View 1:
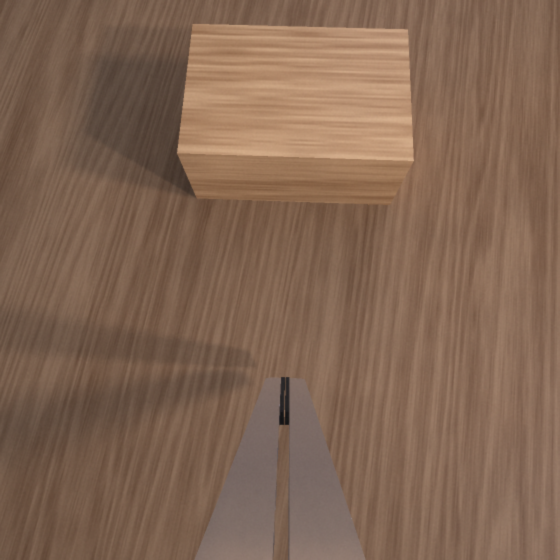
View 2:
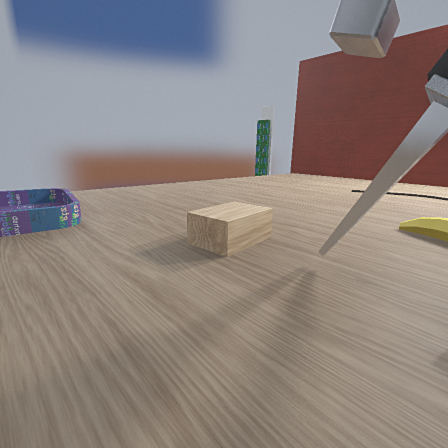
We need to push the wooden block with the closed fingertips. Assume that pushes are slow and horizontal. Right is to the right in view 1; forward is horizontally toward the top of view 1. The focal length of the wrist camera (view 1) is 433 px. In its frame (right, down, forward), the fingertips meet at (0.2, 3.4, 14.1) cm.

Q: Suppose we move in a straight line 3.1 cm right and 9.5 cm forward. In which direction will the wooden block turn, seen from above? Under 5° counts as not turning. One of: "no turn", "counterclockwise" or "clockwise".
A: counterclockwise

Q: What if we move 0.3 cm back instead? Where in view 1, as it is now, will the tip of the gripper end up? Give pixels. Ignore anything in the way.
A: (285, 392)
